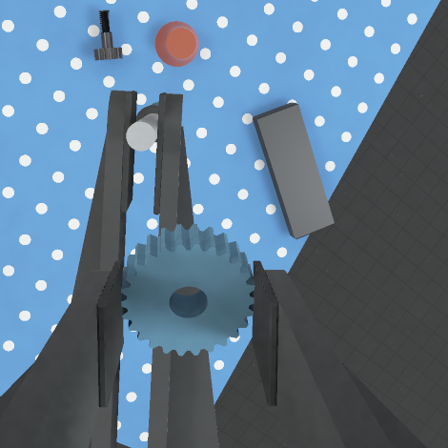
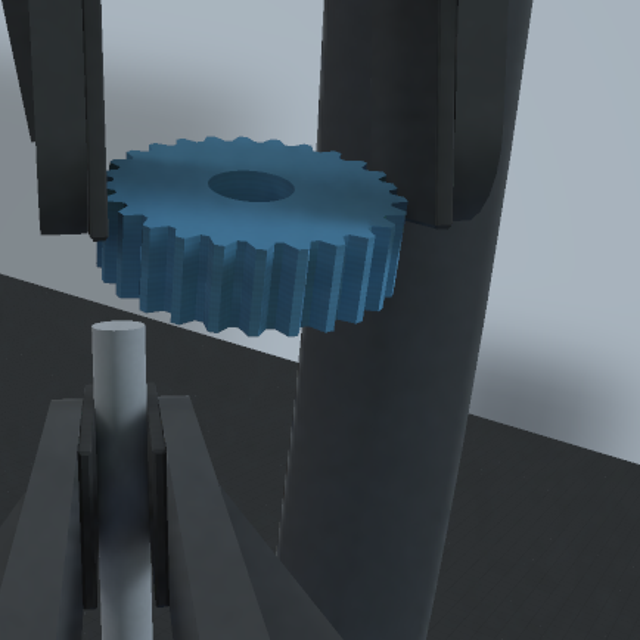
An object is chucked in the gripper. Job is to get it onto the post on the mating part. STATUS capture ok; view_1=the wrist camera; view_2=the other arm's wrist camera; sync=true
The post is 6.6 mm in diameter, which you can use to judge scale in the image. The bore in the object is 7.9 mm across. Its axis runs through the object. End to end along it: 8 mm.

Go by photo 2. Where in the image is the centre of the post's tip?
(118, 325)
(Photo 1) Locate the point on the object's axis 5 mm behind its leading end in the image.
(187, 294)
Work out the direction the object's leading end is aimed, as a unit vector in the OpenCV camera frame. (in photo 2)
[-0.03, 0.89, 0.45]
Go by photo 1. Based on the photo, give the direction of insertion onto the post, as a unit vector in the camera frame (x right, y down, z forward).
[-0.02, -0.15, 0.99]
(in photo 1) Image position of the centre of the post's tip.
(140, 136)
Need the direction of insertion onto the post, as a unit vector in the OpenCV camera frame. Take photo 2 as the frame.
[0.03, 0.99, 0.15]
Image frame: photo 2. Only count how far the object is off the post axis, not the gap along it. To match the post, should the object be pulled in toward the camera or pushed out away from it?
Pushed out
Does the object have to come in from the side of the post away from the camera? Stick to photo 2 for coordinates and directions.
No
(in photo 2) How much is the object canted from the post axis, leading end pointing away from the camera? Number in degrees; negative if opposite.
18
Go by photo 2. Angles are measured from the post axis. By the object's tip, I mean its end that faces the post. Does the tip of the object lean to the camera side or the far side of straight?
It leans to the far side, by 18°.
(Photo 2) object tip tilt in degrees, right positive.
-4
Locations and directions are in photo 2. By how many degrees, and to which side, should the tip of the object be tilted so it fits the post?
4° to the right
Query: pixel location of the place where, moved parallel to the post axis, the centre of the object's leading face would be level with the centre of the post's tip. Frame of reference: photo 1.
(187, 266)
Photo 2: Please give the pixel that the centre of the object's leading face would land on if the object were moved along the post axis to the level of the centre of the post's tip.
(245, 379)
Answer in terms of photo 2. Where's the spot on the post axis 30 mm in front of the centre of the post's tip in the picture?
(111, 77)
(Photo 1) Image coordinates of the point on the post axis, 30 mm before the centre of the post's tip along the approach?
(129, 147)
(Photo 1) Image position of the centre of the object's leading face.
(187, 280)
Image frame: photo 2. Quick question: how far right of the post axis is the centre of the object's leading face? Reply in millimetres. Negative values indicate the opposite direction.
14
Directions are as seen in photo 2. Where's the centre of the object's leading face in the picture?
(243, 264)
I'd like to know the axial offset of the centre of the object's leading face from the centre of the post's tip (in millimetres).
11 mm
